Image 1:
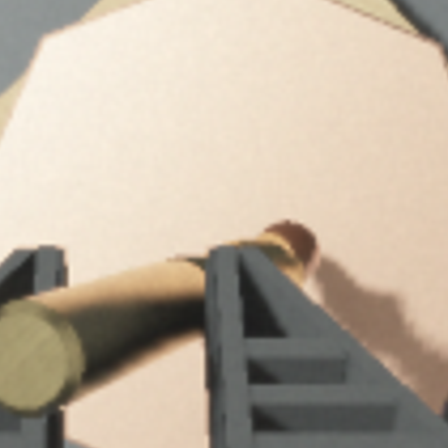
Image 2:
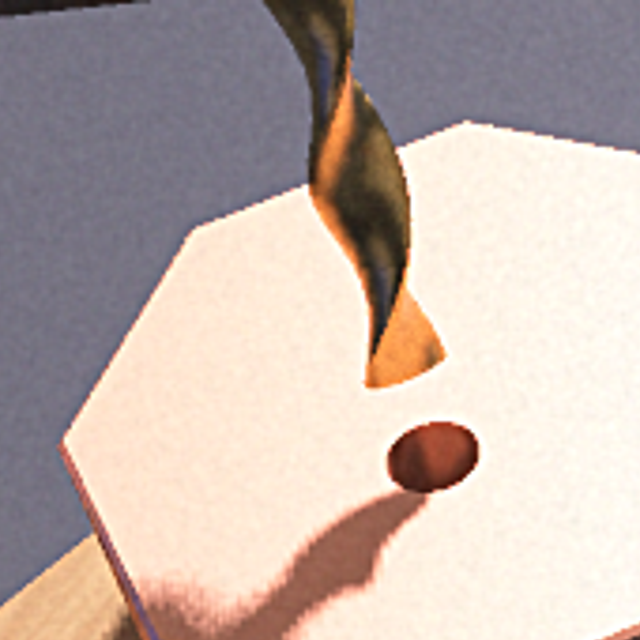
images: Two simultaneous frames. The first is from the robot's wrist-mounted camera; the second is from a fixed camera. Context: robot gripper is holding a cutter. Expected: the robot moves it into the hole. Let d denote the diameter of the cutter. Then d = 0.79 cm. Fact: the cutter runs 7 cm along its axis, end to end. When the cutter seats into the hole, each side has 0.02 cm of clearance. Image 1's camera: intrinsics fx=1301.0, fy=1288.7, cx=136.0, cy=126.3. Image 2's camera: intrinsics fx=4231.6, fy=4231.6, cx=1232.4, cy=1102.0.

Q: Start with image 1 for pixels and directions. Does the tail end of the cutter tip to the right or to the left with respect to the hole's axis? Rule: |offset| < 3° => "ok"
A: Left
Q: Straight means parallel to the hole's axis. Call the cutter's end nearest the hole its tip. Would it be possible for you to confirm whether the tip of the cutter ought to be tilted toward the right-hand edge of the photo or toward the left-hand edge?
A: It ought to be tilted toward the left-hand edge.
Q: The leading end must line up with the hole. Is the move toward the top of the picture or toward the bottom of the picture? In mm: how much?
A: 0.0 mm
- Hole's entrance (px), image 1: (286,253)
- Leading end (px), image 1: (282,261)
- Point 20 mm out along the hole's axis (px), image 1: (289,270)
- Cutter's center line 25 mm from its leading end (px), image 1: (220,285)
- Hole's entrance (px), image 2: (433,456)
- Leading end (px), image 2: (405,369)
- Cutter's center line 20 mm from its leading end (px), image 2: (349,156)
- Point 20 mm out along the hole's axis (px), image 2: (377,289)
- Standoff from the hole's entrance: 10.0 mm
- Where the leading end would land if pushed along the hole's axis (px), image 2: (432,451)
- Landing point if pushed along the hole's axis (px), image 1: (281,253)
